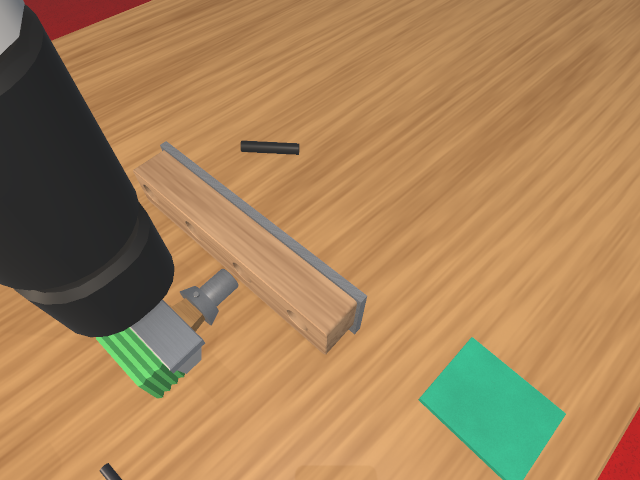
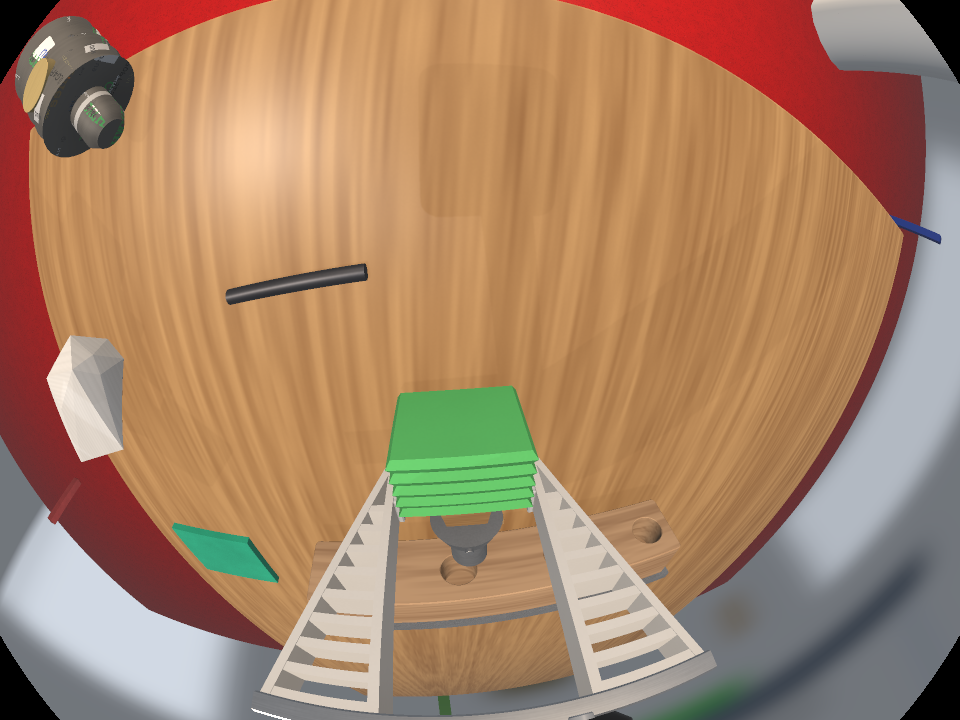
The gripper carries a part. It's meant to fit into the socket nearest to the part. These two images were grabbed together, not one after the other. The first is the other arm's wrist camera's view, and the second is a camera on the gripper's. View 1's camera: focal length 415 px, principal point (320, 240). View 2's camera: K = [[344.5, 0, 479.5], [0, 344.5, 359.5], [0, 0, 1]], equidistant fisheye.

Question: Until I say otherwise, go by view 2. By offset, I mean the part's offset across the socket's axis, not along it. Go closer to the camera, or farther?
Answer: Closer.
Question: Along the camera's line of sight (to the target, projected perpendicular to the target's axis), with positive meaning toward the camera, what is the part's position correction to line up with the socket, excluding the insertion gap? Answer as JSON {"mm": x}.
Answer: {"mm": 5.7}
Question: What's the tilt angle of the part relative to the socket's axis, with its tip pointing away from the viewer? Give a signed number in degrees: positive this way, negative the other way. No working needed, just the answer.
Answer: -1
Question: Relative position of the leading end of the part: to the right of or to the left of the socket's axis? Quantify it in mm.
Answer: Right, 6.0 mm
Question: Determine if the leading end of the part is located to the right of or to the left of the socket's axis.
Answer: Right
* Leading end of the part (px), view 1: (230, 277)
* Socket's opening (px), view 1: (241, 273)
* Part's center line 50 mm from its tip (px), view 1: (171, 330)
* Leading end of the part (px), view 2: (469, 552)
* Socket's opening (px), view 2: (458, 568)
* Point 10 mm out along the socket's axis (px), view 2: (457, 559)
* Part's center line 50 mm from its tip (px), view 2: (463, 487)
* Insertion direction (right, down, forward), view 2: [0.01, 0.88, 0.48]
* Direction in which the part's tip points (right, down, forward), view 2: [0.02, 0.88, 0.47]
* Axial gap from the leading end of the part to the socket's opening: 6.0 mm
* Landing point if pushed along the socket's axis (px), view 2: (469, 558)
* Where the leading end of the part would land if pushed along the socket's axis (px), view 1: (237, 271)
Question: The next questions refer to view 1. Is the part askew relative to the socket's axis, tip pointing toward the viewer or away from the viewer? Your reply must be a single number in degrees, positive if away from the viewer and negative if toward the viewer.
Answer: 0
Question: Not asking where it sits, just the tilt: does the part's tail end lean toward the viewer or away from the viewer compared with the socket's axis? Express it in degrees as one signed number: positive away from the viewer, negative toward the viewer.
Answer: 0
